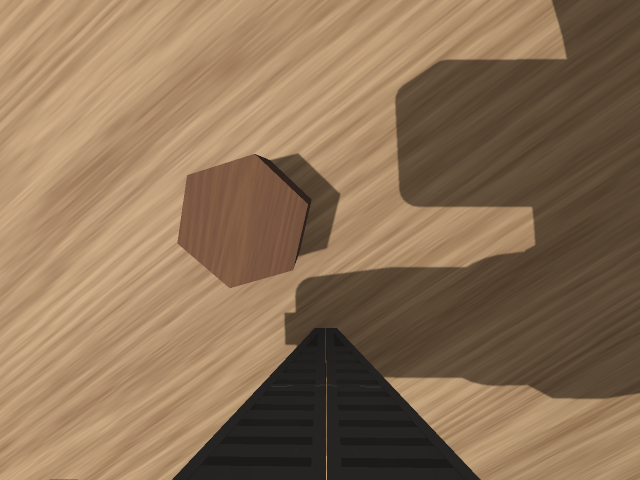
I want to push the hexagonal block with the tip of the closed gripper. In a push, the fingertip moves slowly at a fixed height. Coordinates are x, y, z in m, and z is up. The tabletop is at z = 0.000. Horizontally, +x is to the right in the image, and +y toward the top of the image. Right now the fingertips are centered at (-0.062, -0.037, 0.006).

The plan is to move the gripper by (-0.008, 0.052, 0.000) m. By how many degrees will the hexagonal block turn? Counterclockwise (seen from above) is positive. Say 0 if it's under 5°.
35

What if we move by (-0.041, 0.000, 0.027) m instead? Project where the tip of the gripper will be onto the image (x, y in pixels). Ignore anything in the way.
(192, 388)
